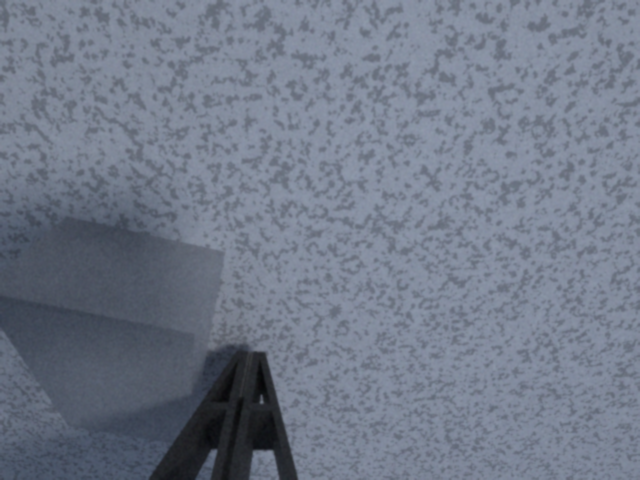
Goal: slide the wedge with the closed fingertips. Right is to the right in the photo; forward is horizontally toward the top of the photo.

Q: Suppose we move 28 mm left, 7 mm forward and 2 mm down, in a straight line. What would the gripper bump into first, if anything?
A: The wedge
